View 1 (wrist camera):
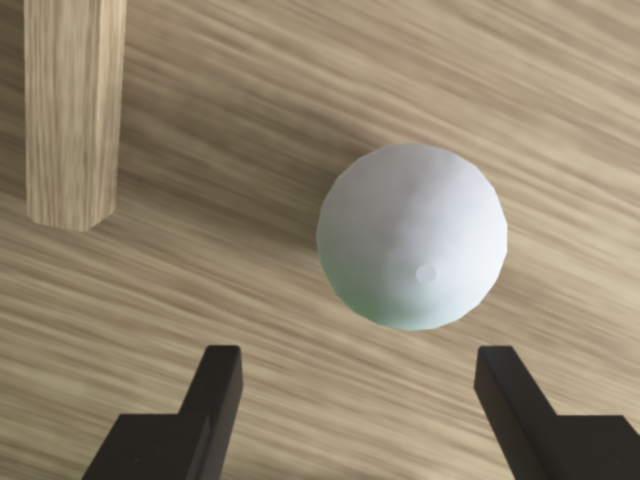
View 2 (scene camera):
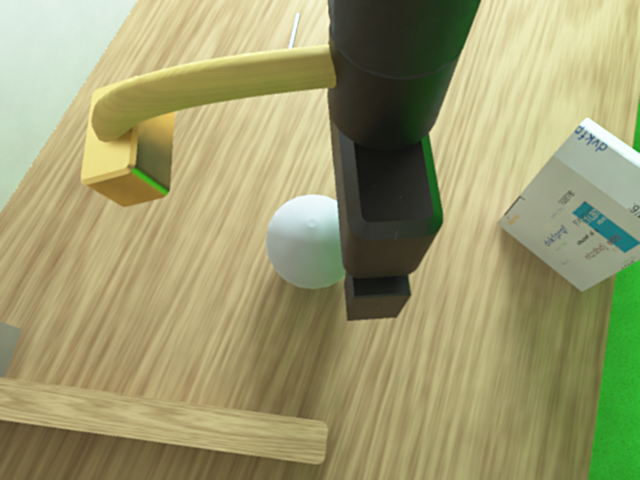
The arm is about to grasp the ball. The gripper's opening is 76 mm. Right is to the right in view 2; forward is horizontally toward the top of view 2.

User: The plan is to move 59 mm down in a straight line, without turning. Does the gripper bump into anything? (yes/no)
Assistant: yes
